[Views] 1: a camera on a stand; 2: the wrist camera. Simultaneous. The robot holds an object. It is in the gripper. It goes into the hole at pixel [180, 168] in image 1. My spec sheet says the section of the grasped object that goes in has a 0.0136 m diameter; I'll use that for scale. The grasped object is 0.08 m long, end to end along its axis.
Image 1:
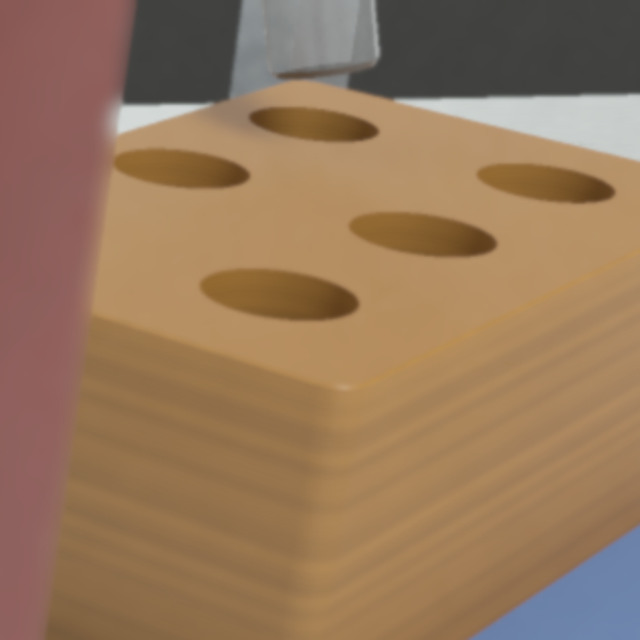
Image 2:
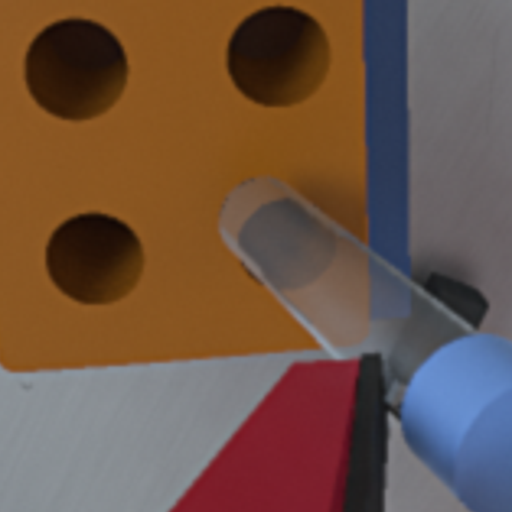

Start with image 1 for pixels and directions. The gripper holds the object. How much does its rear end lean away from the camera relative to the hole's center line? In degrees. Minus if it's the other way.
6

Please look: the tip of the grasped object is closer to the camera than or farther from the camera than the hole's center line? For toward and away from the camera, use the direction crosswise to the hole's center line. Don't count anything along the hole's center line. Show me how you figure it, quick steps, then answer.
Image 1: leading end at [324, 70], hole at [180, 168]
Image 2: leading end at [258, 216], hole at [278, 57]
Let g be the gap along the axis, d the offset away from image 1's camera, and s the offset to the right in image 1
s ≈ 15.7 mm
In image 1 it looks 14.0 mm out along the axis: 0.96 g + 0.27 d - 0.01 s = 14.0
In image 2 it looks 22.1 mm out along the axis: 0.24 g + 0.96 d + 0.15 s = 22.1
Solving: g = 9.6 mm, d = 18.2 mm
=> farther

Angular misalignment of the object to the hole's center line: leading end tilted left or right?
right

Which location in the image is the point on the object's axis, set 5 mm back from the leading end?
[320, 30]

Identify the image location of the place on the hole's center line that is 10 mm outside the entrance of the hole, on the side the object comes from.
[190, 87]

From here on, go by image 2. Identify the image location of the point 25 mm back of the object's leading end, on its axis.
[317, 269]

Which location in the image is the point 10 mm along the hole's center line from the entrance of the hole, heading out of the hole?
[284, 71]

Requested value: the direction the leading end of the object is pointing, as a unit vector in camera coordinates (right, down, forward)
[-0.48, -0.24, 0.84]

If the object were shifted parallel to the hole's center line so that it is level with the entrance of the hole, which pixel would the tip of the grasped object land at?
[253, 196]

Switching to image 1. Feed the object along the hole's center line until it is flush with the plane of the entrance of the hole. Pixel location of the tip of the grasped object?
[313, 145]

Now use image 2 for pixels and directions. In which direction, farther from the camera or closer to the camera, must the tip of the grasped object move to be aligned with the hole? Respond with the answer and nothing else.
closer

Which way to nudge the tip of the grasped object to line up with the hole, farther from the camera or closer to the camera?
closer
